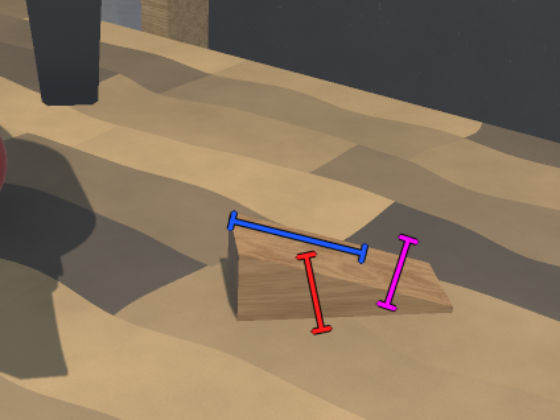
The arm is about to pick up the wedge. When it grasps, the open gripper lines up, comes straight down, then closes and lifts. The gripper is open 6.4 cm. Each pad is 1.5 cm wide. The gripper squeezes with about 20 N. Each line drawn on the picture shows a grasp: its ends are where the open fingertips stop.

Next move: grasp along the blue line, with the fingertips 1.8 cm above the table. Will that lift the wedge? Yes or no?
No
